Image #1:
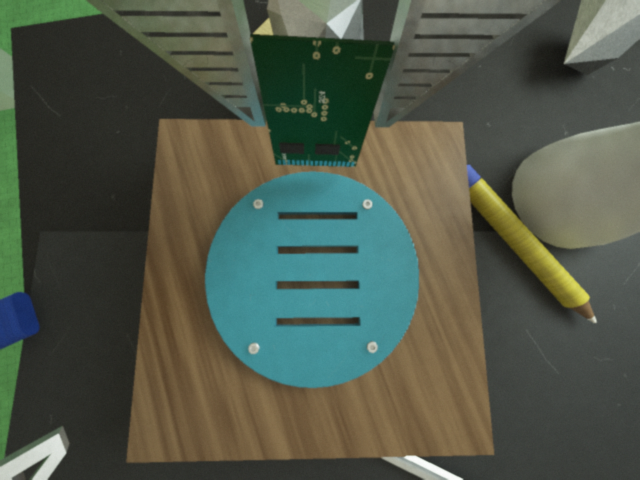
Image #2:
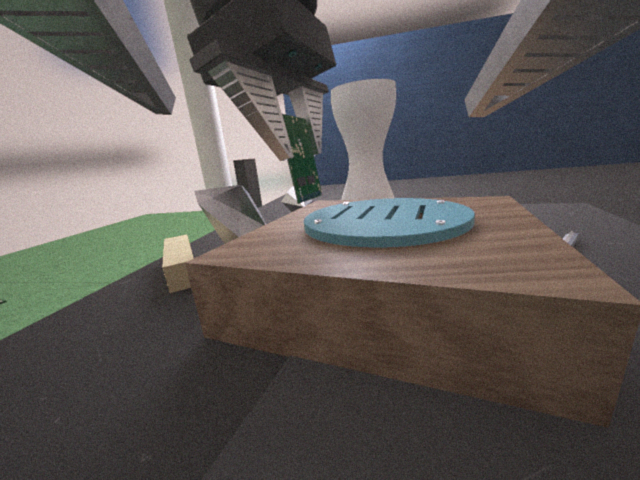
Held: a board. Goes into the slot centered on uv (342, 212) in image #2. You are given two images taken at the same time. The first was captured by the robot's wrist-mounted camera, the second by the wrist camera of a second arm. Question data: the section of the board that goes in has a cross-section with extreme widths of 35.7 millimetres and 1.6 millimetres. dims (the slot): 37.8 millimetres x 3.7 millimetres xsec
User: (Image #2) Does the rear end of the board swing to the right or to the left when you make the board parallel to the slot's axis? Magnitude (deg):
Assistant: Right, 7.2°
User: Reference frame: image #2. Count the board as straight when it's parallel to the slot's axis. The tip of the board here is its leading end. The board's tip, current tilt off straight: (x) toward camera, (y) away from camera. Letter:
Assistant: x
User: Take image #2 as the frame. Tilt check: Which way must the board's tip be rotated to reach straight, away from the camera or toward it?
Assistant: The tip must be rotated 4.8° away from the camera.
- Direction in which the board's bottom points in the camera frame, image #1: [-0.05, 0.29, 0.96]
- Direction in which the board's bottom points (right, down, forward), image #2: [0.22, 0.95, 0.21]
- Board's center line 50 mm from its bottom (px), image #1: (322, 52)
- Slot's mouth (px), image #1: (317, 215)
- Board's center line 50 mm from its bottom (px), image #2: (293, 121)
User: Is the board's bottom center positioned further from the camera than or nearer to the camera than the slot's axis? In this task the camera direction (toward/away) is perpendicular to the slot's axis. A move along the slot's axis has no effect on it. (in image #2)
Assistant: Further
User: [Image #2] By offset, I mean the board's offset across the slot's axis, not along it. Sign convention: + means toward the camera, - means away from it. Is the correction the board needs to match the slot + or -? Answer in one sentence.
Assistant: The correction is +.
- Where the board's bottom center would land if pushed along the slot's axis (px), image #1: (315, 172)
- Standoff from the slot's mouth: 8.9 mm
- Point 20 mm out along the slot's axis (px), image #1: (318, 203)
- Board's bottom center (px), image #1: (315, 164)
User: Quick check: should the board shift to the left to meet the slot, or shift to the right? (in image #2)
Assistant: It should shift to the right.
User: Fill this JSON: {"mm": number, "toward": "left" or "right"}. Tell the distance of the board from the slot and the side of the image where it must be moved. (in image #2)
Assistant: {"mm": 19.9, "toward": "right"}
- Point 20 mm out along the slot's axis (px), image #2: (340, 180)
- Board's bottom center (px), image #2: (311, 199)
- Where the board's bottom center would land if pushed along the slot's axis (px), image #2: (312, 212)
